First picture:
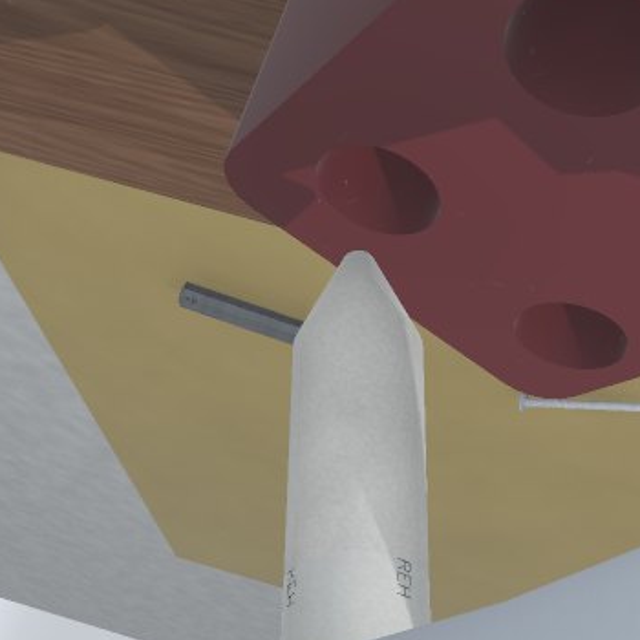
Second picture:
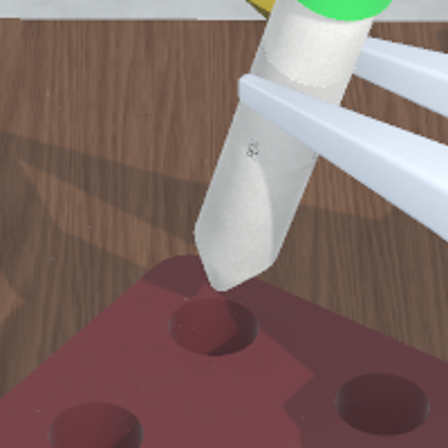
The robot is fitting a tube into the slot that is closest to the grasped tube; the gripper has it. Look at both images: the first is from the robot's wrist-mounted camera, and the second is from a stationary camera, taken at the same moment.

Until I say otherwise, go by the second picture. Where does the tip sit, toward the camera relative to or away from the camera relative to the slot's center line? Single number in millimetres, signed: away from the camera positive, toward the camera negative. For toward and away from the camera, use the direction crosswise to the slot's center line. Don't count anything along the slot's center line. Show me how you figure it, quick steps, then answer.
The second picture: tip at [220, 282], slot at [213, 326]
The first picture: tip at [358, 261], slot at [377, 192]
Let g be the gap along the axis, d the offset away from the second picture's camera, and s the offset to the right in the second picture
s ≈ 1.5 mm
In the second picture it looks 11.3 mm out along the axis: 0.77 g + 0.64 d = 11.3
In the first picture it looks 0.9 mm across the axis (right is positive): -0.99 d - 0.16 s = 0.9
Solving: g = 15.6 mm, d = -1.2 mm
Answer: -1.2
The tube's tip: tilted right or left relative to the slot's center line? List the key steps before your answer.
Tip at [220, 282]
50 mm back along its center line: [264, 167]
If it were straight, that would be at [225, 122]
The difference has a component of 40.1 px right
At about 4.13 px/mm, that's 40.1 / 4.13 = 9.7 mm
Its back end leans asin(9.7 / 50) = 11° that way, so its tip points left
Answer: Left
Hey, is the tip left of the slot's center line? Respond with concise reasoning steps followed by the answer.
Tip at [220, 282], slot at [213, 326]
Gap along the axis ≈ 15.6 mm
Pushed straight in, it lands at [219, 329]
Its miss has a component of 5.9 px right
Scale that way ≈ 3.85 px/mm
Offset = 5.9 / 3.85 = 1.5 mm
Answer: No
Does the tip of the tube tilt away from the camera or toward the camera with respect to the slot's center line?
Away
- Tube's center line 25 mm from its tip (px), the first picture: [357, 376]
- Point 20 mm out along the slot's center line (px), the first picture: [344, 285]
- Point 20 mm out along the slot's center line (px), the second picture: [214, 266]
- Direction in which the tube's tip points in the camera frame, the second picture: [-0.17, 0.60, 0.78]
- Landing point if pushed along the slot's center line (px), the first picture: [384, 188]
